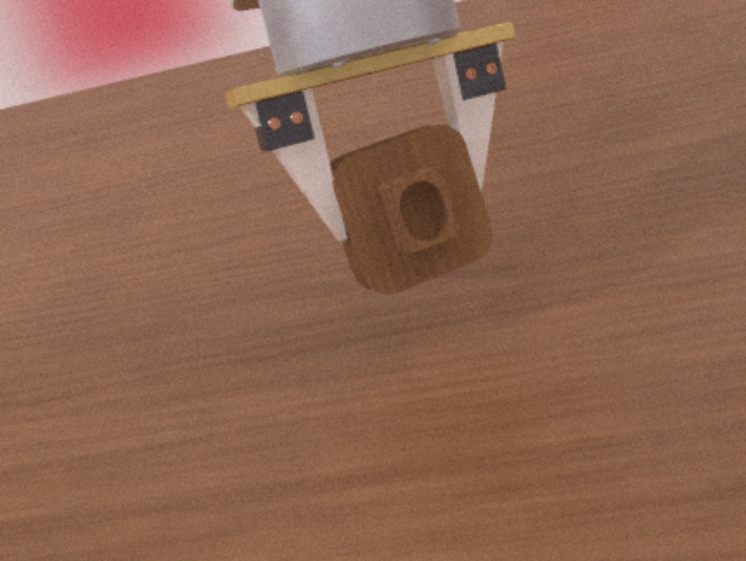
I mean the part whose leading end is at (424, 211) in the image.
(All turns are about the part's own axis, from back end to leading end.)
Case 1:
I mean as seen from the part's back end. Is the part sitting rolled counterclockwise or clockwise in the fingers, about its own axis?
Clockwise
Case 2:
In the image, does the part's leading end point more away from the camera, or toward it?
Toward
